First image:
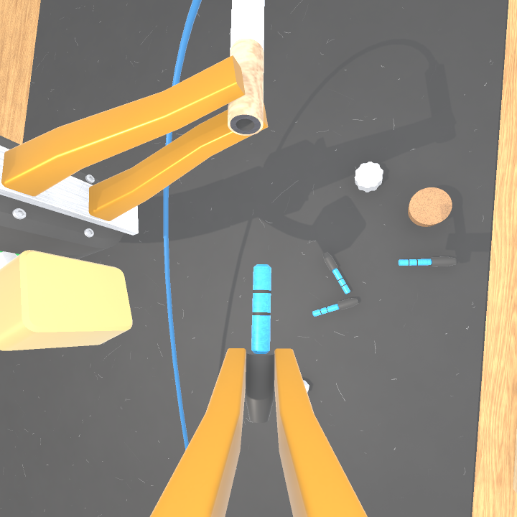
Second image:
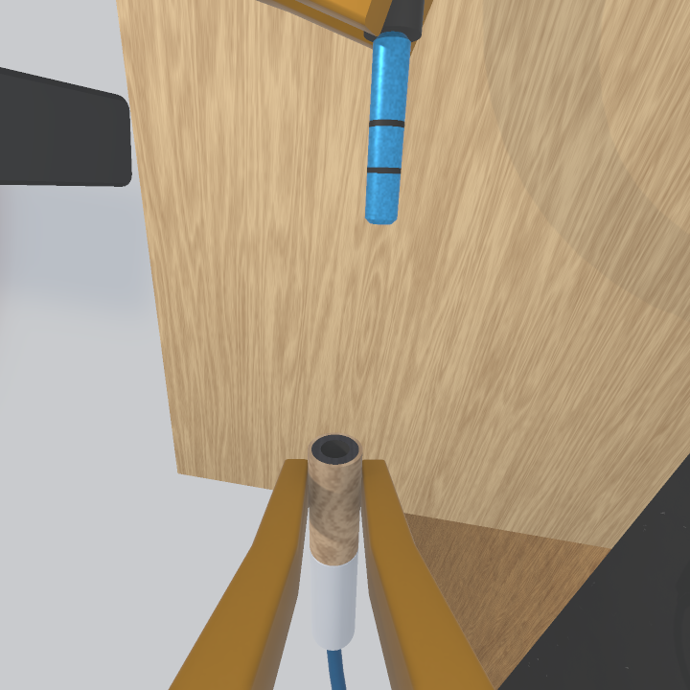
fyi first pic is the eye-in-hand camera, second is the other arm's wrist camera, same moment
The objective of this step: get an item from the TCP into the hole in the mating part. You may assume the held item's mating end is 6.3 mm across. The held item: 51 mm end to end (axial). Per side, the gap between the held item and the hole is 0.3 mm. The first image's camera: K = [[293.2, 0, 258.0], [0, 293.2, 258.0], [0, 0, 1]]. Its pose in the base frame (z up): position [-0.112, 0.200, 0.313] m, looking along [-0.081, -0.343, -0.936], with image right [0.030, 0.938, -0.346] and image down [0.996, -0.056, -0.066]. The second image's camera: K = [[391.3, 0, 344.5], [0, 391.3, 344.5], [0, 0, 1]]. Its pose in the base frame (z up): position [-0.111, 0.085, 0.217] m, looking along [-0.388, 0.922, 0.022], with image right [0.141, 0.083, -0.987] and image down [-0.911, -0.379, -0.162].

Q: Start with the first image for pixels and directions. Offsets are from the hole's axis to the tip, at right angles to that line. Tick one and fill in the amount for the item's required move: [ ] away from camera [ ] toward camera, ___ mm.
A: Toward camera, 6 mm

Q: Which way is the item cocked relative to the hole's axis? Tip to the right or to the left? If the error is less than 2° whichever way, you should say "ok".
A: ok

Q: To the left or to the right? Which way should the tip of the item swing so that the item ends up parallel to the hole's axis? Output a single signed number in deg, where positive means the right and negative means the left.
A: -1

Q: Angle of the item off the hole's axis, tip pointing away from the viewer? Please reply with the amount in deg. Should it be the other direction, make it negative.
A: -1

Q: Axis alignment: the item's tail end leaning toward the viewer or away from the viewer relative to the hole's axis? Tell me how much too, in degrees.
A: Away, 1°

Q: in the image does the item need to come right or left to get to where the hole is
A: left

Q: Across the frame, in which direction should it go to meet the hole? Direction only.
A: left
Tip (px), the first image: x=262, y=265
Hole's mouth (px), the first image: x=245, y=124
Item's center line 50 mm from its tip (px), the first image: x=259, y=417
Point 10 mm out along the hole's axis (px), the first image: x=244, y=149
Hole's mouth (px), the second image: x=335, y=448
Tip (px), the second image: x=380, y=223
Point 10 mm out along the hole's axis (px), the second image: x=335, y=412
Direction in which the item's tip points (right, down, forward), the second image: [-0.03, 0.92, 0.40]
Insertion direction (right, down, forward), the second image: [-0.02, 0.92, 0.38]
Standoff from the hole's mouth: 51 mm
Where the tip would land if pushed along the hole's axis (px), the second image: x=369, y=440
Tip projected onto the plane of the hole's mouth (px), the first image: x=263, y=135
